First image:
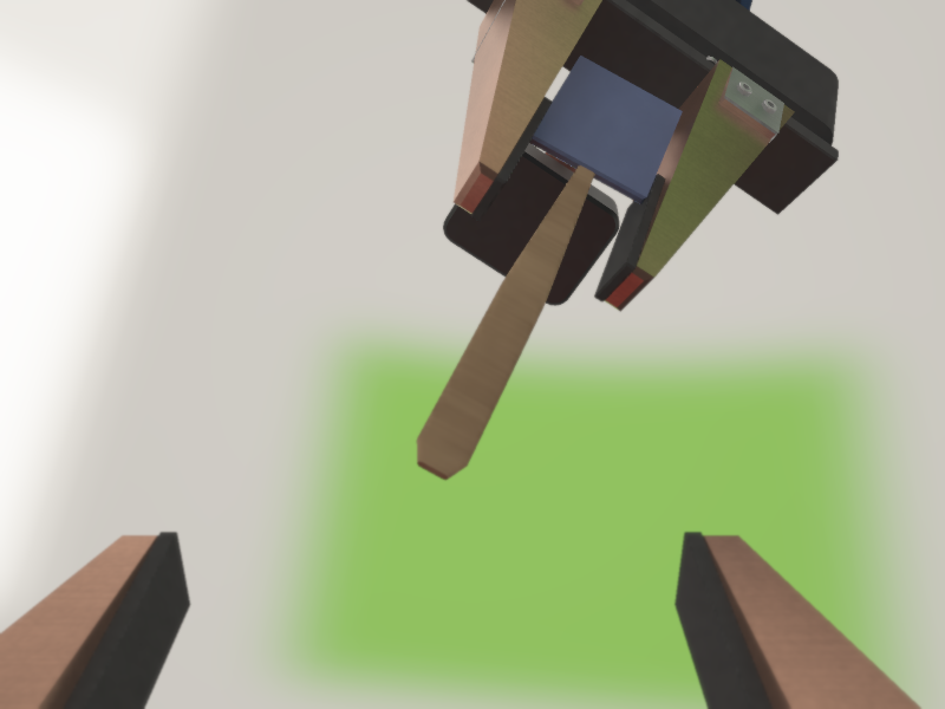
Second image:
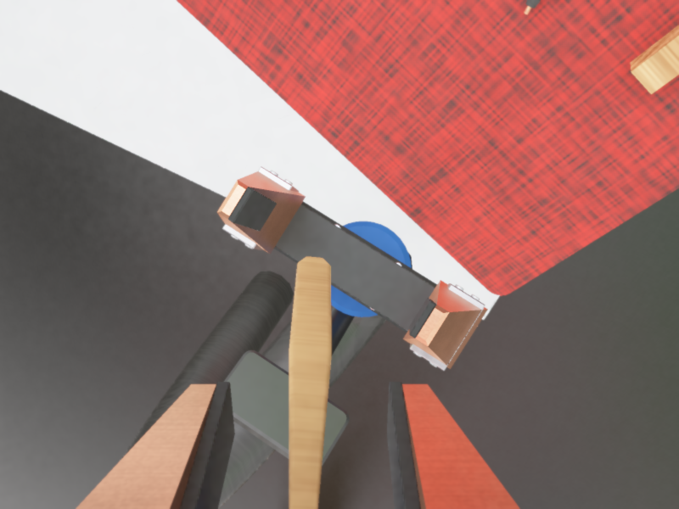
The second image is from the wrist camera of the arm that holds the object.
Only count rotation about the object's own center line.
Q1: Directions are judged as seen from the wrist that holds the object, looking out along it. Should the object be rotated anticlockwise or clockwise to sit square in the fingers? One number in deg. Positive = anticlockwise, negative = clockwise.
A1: +7
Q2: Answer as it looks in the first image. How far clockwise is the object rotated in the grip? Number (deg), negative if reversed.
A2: -7
